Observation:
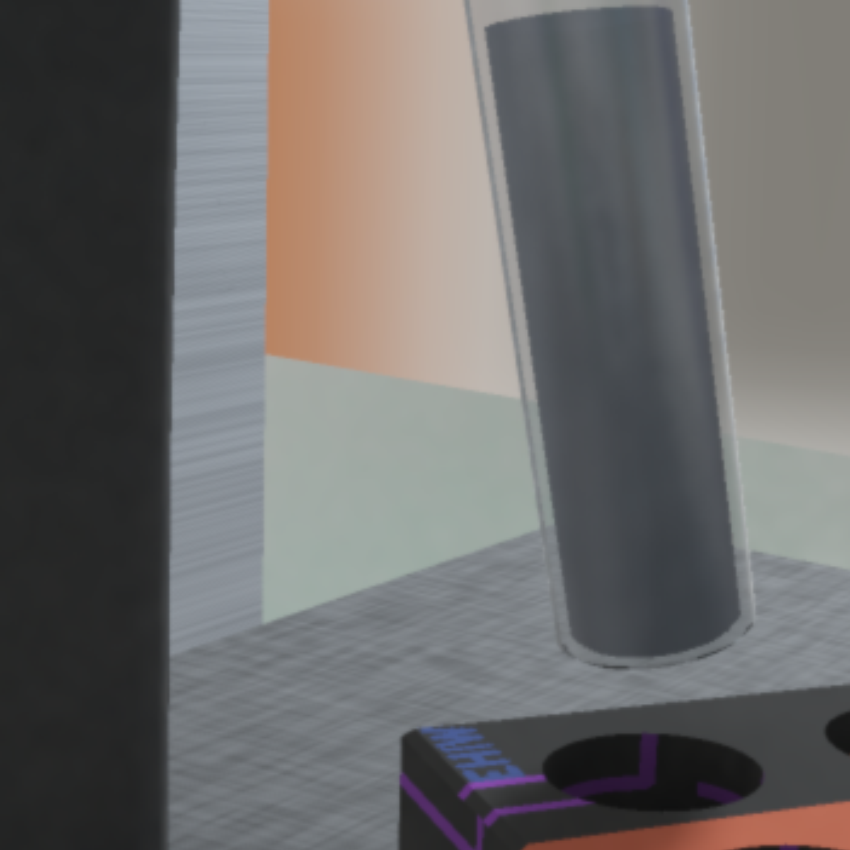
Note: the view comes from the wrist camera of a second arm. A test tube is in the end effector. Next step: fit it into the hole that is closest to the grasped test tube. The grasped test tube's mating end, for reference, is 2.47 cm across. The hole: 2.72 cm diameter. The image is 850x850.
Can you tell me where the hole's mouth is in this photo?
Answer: (653, 770)
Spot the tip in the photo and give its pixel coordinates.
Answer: (657, 633)
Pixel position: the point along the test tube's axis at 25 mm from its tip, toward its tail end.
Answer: (632, 440)
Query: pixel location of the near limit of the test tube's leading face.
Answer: (656, 668)
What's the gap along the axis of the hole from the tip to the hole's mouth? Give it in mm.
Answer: 15.8 mm
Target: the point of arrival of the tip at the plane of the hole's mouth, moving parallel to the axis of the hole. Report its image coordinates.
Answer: (650, 754)
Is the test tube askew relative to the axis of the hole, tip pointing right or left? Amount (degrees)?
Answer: right, 10 deg
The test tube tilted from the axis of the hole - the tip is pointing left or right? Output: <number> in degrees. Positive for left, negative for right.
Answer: -10
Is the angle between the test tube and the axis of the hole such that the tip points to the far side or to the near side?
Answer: far side
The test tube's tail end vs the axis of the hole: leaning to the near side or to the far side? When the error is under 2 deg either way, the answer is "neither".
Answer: near side
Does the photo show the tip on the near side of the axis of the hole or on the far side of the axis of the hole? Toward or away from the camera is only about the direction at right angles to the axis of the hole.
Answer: far side
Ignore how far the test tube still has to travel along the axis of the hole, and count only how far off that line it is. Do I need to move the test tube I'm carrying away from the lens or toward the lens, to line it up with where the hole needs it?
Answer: I need to move it toward the lens.
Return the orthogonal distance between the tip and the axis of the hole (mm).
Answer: 5.9 mm
